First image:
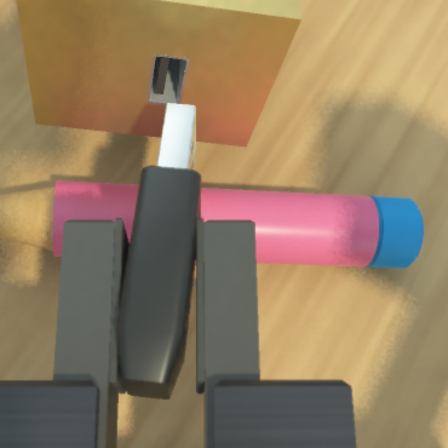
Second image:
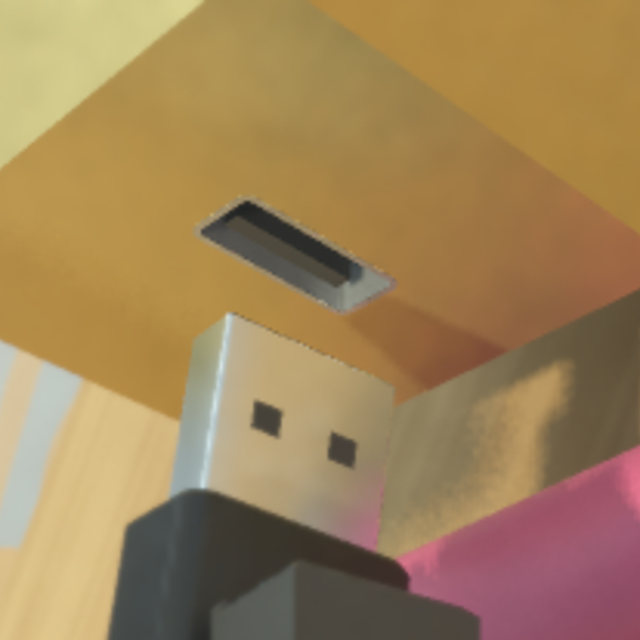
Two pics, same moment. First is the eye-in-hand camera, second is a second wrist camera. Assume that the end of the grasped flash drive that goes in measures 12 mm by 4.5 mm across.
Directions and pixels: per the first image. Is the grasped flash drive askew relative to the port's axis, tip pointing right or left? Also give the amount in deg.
Right, 4°

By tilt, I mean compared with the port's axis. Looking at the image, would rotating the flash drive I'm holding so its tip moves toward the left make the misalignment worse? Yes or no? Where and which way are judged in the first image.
No

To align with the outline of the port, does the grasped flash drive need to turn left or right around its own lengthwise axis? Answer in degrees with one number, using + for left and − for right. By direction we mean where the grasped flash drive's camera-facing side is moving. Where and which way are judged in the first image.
-8

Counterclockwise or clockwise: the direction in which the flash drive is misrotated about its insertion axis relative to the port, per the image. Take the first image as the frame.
counterclockwise

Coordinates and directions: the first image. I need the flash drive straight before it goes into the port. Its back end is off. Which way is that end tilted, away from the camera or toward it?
Toward the camera.

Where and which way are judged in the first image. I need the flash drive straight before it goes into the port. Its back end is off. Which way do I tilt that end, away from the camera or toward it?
Away from the camera.

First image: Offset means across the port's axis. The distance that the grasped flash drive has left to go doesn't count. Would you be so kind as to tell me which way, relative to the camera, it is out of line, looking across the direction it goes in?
Toward the camera

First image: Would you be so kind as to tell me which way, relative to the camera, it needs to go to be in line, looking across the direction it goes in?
Away from the camera

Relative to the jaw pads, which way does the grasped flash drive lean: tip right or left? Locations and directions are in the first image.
Right

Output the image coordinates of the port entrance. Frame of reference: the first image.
(167, 81)

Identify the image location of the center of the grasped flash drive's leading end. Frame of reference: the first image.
(181, 126)

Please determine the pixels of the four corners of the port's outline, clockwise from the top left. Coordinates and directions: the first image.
(155, 55), (187, 59), (177, 104), (149, 101)

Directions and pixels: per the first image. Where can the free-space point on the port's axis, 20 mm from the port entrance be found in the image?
(160, 190)

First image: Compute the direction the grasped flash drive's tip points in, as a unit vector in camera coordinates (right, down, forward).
[0.10, -0.92, 0.39]

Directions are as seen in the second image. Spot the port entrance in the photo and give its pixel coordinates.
(297, 258)

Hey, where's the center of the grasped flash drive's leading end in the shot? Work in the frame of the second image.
(296, 361)

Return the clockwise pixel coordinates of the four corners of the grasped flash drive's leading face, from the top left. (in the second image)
(192, 337), (230, 308), (398, 384), (356, 408)

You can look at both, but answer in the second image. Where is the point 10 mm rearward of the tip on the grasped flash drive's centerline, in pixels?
(275, 513)

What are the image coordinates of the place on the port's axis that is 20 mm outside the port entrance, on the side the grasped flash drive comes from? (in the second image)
(280, 545)

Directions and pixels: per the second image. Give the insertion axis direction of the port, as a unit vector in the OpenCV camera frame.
[0.04, -0.95, 0.30]

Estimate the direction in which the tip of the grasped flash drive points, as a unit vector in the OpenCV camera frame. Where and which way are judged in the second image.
[0.12, -0.95, 0.27]

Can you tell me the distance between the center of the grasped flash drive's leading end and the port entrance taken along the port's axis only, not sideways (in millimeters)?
9.3 mm

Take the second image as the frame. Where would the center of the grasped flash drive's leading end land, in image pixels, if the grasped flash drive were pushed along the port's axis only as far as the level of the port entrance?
(303, 229)

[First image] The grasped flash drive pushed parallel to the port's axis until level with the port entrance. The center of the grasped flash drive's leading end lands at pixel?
(184, 77)

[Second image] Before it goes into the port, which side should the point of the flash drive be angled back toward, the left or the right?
It should be angled back toward the left.

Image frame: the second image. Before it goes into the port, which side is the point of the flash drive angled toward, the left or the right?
It's angled toward the right.
